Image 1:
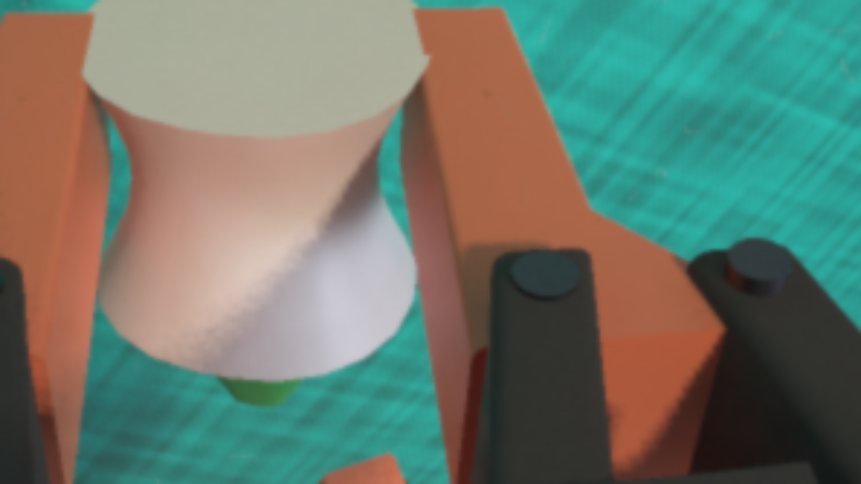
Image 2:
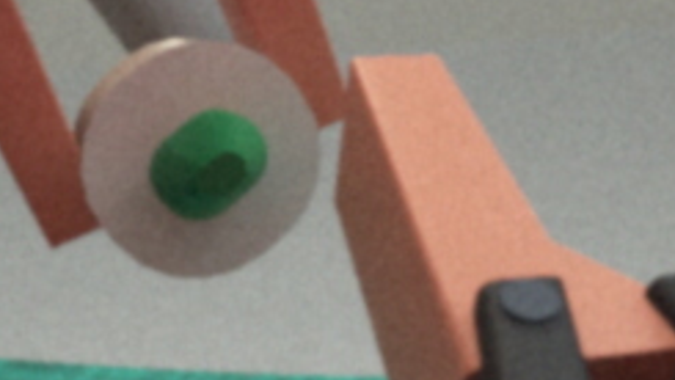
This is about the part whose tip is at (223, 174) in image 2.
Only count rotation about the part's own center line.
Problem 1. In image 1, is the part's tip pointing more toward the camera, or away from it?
Away
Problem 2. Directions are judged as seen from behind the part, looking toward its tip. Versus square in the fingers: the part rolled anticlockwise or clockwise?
Clockwise
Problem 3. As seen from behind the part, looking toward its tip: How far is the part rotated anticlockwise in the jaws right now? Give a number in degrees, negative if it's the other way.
-17
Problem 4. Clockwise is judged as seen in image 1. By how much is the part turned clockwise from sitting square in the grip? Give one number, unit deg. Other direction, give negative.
17
